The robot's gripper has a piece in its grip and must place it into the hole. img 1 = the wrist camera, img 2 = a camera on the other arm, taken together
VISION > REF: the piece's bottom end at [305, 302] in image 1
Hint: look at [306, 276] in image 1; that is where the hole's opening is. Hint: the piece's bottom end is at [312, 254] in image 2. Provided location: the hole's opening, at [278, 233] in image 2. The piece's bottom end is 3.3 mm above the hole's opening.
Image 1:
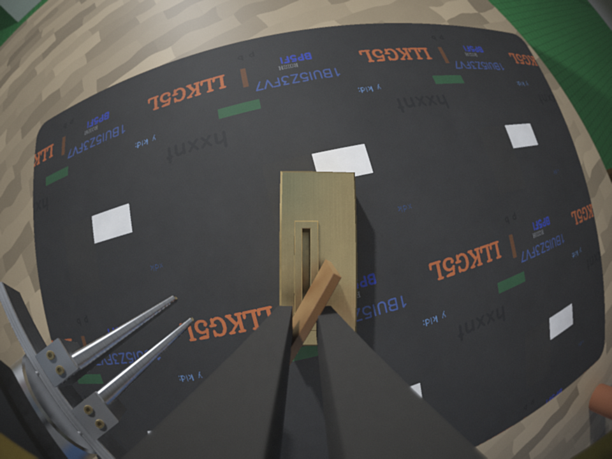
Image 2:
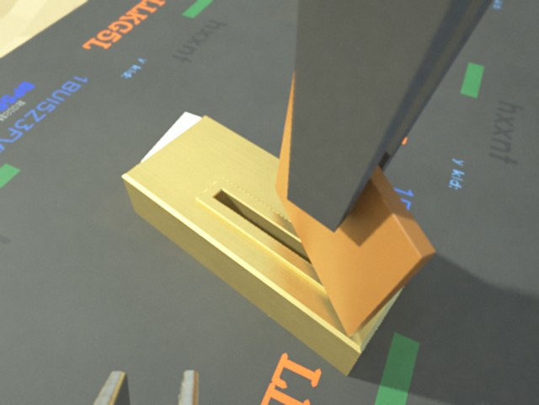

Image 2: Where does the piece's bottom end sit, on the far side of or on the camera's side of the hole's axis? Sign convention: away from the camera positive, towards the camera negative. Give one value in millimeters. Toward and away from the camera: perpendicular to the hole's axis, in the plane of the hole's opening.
-8.4

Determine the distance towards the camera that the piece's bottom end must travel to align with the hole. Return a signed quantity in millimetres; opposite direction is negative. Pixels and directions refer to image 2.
-8.4

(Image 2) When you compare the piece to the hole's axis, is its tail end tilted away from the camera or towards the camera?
Towards

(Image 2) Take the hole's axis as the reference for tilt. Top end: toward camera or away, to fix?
away

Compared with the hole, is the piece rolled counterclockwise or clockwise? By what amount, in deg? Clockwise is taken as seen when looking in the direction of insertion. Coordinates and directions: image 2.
Clockwise, 29°

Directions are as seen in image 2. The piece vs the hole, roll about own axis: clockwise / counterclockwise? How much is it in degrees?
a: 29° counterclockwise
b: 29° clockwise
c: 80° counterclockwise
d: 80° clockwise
b

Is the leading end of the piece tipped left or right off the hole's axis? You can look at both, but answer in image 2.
Left

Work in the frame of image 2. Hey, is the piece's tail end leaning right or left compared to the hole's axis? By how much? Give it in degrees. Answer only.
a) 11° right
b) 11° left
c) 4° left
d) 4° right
d

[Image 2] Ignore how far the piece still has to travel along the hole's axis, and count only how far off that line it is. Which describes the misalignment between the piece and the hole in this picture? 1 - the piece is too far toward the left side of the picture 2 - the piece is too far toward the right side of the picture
2

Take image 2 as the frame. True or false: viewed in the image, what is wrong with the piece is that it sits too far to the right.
True

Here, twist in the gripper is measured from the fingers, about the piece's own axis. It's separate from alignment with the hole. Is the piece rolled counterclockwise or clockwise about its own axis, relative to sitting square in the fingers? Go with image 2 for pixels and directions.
Clockwise
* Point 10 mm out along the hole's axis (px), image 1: [306, 277]
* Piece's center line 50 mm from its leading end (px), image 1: [303, 328]
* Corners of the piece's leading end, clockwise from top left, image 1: [325, 259], [331, 262], [285, 341], [280, 339]
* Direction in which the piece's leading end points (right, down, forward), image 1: [0.02, 0.00, 1.00]
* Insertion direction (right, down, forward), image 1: [-0.02, 0.10, 0.99]
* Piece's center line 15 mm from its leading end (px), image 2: [320, 234]
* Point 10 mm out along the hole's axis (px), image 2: [279, 217]
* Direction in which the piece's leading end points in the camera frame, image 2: [-0.08, 0.54, 0.84]
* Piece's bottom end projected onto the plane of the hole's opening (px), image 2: [311, 259]
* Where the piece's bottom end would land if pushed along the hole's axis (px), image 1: [304, 301]

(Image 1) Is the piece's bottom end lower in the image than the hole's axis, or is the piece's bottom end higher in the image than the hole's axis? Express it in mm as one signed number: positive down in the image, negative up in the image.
15.7

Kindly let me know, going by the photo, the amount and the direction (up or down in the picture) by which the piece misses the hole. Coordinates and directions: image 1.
Down, 15.7 mm

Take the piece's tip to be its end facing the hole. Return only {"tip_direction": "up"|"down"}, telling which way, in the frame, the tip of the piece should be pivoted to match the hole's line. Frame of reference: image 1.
{"tip_direction": "down"}

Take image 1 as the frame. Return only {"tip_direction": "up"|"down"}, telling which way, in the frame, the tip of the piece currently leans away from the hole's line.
{"tip_direction": "up"}
